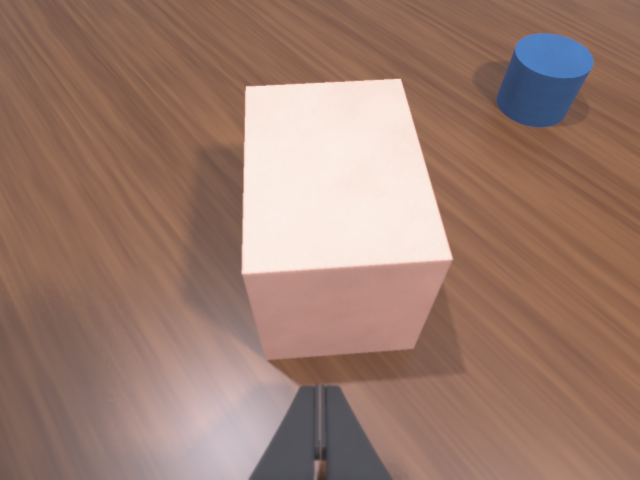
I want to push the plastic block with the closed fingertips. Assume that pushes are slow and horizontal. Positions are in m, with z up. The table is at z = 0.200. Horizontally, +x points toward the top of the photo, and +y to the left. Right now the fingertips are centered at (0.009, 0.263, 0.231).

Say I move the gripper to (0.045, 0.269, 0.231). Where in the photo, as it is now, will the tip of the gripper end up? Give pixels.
(302, 279)

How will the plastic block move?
It slides, and turns clockwise by about 10° (seen from above).

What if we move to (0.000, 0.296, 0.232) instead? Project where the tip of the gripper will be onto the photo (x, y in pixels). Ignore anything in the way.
(198, 426)

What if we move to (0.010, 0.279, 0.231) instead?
(263, 388)
